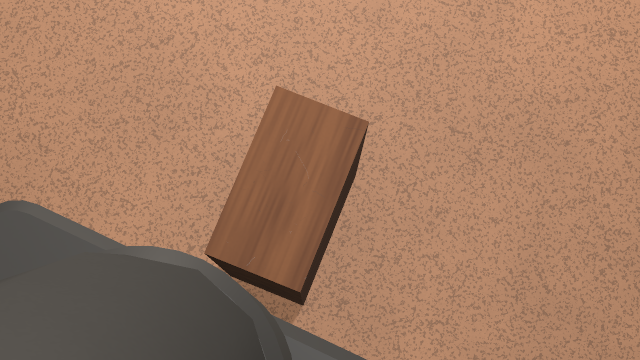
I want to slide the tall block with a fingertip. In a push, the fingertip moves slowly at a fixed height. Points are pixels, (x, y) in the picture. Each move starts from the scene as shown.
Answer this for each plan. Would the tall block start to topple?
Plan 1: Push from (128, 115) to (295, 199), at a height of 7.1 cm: Yes.
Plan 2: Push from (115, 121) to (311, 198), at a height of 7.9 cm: Yes.
